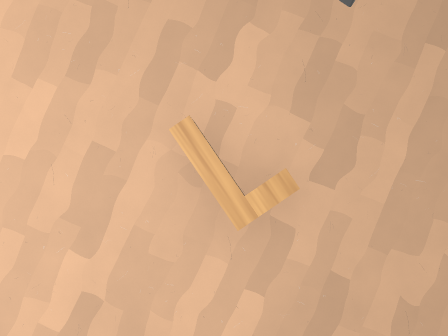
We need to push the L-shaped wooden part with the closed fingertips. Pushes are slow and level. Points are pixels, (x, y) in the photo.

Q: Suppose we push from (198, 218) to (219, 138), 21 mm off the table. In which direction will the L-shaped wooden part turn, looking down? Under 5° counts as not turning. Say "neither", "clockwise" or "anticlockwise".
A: clockwise
